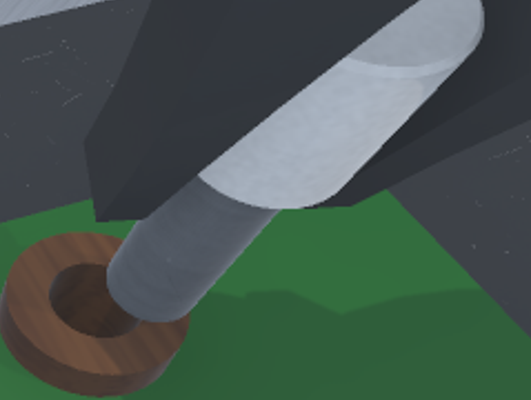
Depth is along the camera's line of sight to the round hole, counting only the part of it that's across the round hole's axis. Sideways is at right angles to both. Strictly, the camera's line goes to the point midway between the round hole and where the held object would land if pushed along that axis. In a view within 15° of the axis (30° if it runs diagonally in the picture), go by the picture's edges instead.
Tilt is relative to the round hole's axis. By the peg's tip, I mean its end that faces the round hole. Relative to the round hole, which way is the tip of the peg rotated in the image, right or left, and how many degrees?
Left, 5 degrees
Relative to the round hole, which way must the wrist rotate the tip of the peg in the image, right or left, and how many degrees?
Right, 5 degrees
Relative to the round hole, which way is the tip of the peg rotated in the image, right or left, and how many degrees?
Left, 5 degrees
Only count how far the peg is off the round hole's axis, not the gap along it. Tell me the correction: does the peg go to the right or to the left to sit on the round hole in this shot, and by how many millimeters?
To the left, 4.2 millimeters
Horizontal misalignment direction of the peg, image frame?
right
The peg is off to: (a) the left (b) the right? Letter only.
b
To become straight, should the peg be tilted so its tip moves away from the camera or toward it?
It should be tilted so its tip moves toward the camera.
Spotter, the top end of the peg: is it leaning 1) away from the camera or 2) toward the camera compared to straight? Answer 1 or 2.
2
